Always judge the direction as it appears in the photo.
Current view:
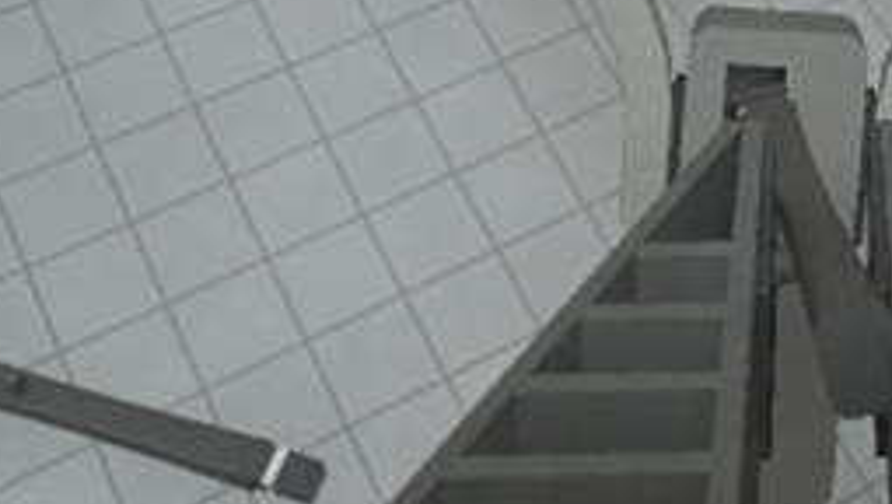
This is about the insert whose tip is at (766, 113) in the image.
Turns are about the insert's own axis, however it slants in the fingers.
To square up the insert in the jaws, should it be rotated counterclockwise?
No
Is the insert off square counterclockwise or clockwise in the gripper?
Counterclockwise
